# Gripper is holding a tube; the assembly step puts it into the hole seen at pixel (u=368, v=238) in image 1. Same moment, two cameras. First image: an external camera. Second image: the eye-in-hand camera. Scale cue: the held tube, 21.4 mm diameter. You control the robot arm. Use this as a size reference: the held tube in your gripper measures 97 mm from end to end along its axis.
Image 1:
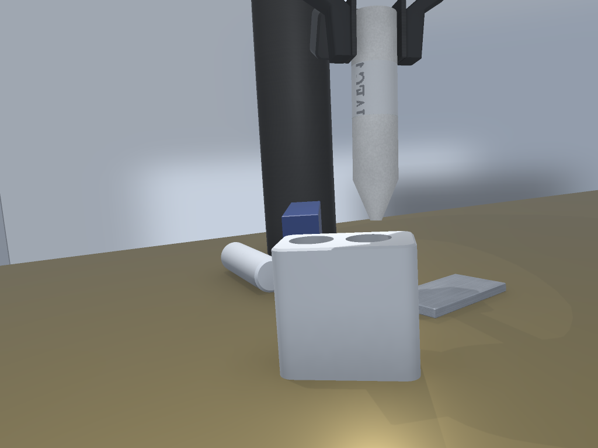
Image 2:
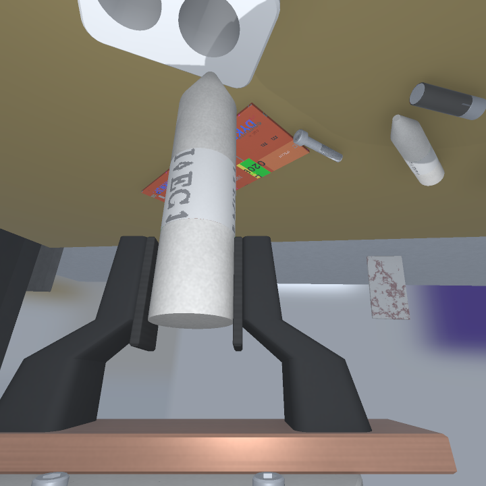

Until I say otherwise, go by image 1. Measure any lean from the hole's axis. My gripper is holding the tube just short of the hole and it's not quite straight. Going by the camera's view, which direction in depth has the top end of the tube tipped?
Away from the camera
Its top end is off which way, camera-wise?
Away from the camera.
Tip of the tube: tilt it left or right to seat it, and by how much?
Right by 1.7°
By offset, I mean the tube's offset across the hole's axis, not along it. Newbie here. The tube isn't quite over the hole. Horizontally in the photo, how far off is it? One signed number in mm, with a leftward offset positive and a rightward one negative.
-4 mm
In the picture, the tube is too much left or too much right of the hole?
Too much right
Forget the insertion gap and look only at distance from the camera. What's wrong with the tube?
Too close to the camera.
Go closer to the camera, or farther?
Farther.
